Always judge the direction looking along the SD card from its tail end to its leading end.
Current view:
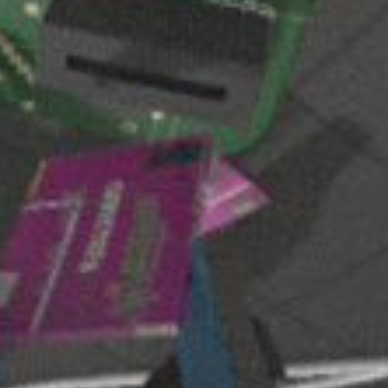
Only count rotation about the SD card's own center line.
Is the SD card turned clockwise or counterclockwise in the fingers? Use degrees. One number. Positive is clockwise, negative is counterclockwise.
-26
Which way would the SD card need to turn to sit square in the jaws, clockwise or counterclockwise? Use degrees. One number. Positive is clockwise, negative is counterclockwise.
+26
